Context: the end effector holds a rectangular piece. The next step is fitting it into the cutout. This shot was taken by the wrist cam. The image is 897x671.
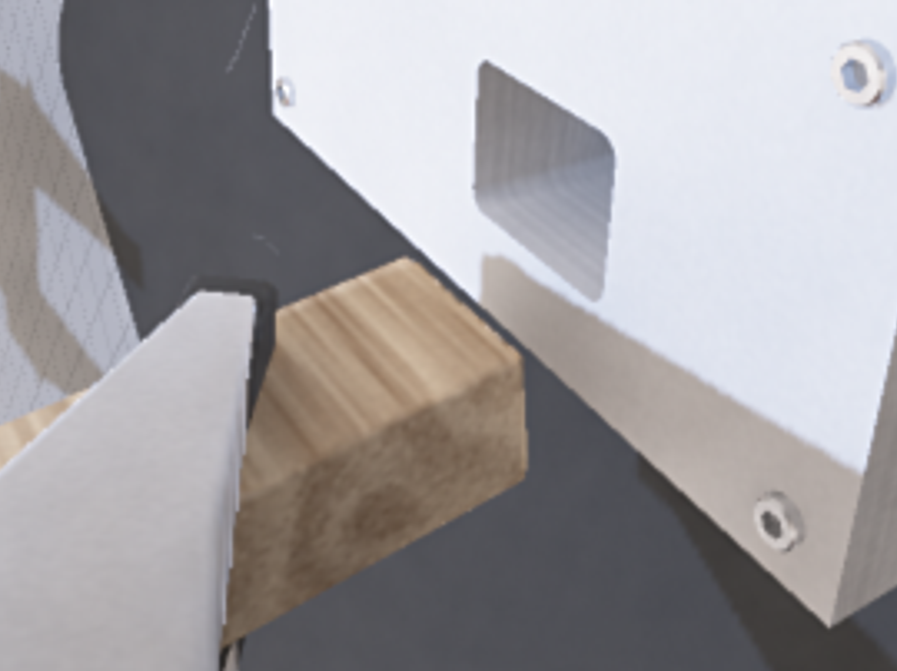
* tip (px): (470, 360)
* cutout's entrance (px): (537, 176)
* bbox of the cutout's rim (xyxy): [471, 53, 618, 311]
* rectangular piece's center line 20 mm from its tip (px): (269, 457)
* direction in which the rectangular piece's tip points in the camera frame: [0.82, -0.29, 0.49]
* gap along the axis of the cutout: 6.9 mm
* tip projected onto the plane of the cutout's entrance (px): (533, 338)

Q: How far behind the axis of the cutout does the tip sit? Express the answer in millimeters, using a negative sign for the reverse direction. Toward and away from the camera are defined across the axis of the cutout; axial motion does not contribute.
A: +9.4

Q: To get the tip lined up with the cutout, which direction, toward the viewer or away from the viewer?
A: toward

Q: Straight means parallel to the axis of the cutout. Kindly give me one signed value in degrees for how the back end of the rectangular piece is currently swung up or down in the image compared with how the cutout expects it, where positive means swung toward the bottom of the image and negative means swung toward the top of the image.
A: +6°

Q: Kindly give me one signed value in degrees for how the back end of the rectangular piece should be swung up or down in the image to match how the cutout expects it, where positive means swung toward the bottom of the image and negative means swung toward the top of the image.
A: -6°

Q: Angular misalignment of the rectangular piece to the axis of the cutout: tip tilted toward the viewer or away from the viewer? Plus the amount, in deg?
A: toward, 2 degrees

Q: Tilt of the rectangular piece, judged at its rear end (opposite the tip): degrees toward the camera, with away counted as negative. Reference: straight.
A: -2°
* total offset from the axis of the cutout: 16.8 mm
